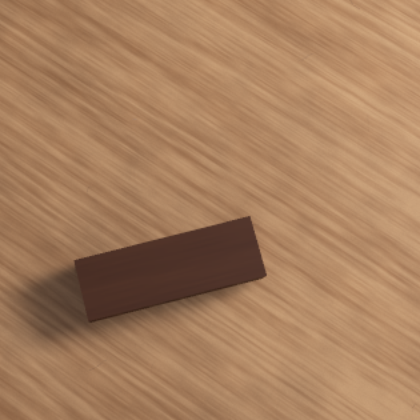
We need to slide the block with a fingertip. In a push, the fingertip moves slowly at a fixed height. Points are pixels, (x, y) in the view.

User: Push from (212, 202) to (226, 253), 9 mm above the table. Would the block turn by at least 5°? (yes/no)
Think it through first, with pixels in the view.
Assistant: In the view, it goes mostly down.
The center of mass is at (169, 269).
The push's line passes right of the center of mass.
Pushing down, right of the center of mass, turns it clockwise.
Answer: yes
